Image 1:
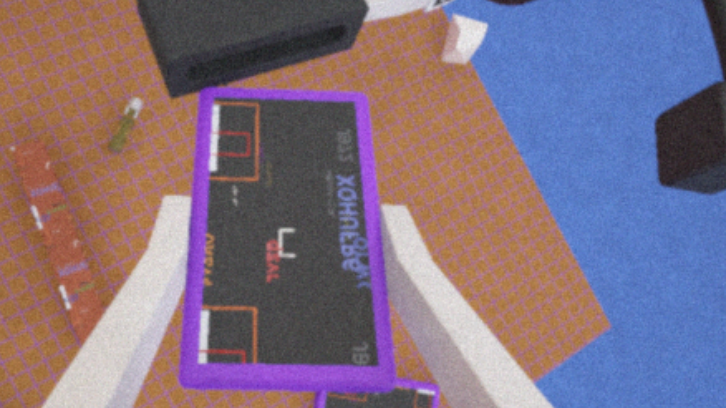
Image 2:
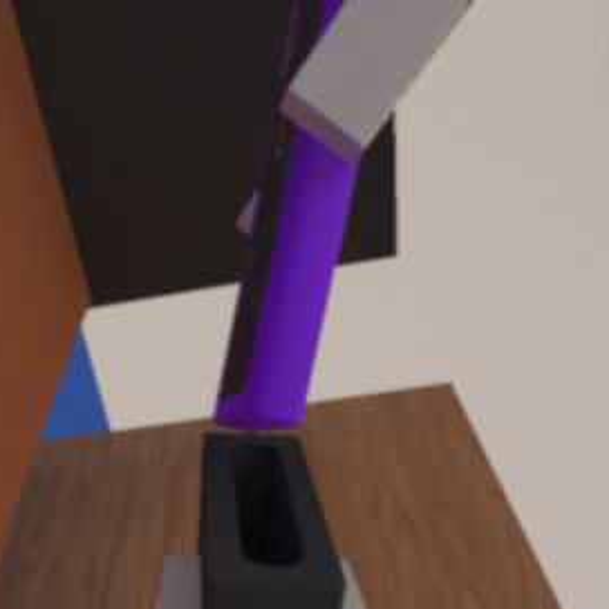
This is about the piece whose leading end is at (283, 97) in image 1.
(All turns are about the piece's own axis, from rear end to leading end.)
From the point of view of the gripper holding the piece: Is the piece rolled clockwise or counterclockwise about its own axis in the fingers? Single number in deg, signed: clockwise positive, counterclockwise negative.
-2
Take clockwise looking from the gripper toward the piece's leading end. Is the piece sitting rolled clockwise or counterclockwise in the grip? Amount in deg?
2 deg counterclockwise
